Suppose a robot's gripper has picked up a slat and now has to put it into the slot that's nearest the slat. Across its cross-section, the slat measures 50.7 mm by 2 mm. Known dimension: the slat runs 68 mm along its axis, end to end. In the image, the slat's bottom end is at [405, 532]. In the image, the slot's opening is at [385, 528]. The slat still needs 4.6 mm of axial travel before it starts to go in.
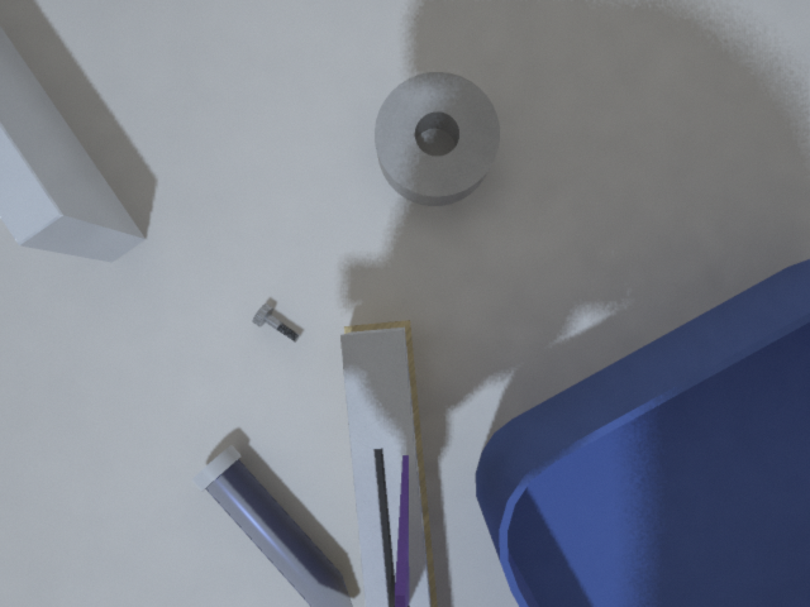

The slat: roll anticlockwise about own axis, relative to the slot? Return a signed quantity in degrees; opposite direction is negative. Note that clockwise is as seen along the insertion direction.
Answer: -5

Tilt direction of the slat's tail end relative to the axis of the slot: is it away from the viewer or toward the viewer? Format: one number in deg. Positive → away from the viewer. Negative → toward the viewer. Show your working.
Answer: If it were straight, the slat would be seen about 22° from end-on
It's seen about 29° from end-on
Its tail end leans 29 - 22 = 7° away from the viewer, so its leading end points toward the viewer
=> 7

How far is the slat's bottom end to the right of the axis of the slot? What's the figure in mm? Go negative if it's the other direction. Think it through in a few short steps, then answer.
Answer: Leading end at [405, 532], slot at [385, 528]
Gap along the axis ≈ 4.6 mm
Pushed straight in, it lands at [405, 527]
Its miss has a component of 20.1 px to the right
Scale that way ≈ 3.08 px/mm
Offset = 20.1 / 3.08 = 6.5 mm
=> 6.5

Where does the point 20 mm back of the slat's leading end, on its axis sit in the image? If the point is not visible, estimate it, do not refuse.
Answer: [404, 570]

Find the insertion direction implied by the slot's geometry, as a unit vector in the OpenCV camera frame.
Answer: [0.02, 0.02, 1.00]

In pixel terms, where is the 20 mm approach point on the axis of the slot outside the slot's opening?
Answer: [382, 556]

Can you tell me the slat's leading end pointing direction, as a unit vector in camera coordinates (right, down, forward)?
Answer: [0.02, -0.10, 1.00]

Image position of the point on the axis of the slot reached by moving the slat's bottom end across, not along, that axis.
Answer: [385, 534]

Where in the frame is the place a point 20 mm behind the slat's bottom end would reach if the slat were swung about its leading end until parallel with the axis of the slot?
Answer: [405, 562]
